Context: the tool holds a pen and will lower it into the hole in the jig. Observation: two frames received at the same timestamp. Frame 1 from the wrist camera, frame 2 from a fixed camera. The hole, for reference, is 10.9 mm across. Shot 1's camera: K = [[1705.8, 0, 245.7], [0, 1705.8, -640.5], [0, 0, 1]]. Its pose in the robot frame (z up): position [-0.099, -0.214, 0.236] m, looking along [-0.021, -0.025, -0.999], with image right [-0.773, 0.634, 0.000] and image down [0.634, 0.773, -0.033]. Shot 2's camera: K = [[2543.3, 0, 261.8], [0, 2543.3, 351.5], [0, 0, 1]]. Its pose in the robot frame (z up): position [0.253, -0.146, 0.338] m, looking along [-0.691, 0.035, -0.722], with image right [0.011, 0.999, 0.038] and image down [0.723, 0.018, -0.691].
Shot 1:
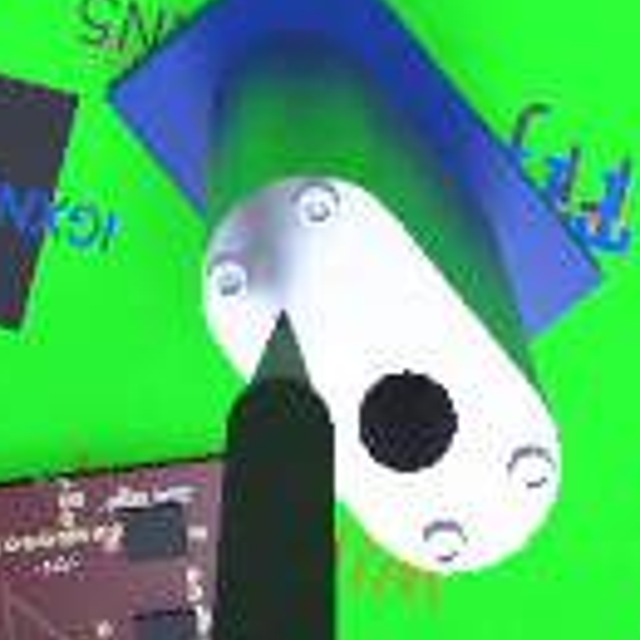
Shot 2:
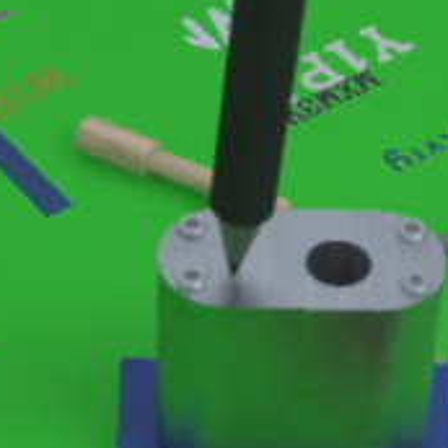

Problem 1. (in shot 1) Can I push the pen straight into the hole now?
Not yet. Tilt the pen's tail end 3 degrees to the right and 6 degrees toward the viewer, pivoting on its leading end. Shift the pen 12.0 mm to the right and 12.7 mm away from the viewer. Then push it straight in.
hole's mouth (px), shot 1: (406, 421)
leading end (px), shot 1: (283, 315)
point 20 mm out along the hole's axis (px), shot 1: (426, 545)
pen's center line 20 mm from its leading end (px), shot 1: (279, 446)
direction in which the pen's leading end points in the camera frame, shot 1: [0.04, -0.07, 1.00]
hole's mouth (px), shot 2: (338, 263)
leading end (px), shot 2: (232, 273)
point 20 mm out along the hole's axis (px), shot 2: (345, 172)
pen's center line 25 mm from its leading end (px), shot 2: (246, 170)
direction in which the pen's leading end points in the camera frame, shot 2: [-0.10, 0.61, 0.78]
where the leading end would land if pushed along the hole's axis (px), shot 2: (232, 274)
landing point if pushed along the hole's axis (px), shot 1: (283, 314)
